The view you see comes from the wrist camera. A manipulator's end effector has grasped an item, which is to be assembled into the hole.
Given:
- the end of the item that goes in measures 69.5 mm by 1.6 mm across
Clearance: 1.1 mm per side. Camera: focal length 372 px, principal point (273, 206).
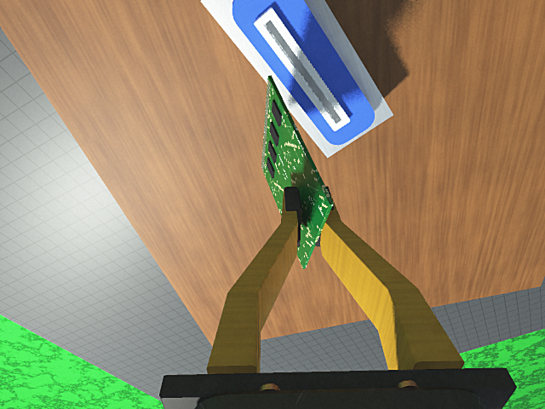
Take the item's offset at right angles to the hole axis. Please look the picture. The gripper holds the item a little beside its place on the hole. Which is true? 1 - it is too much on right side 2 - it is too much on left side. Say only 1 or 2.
2

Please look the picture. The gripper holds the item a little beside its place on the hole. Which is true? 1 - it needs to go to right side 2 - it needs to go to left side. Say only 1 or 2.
1

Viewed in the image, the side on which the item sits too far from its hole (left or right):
Left

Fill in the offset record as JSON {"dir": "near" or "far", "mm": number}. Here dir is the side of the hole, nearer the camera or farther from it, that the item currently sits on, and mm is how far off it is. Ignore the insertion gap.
{"dir": "far", "mm": 8}

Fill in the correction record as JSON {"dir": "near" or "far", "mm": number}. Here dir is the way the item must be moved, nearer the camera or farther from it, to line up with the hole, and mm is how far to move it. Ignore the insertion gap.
{"dir": "near", "mm": 8}

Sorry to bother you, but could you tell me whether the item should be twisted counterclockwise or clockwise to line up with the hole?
Counterclockwise

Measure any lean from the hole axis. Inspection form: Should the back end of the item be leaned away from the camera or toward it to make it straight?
The back end should be leaned 25° toward the camera.

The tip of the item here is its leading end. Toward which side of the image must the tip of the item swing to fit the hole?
Right
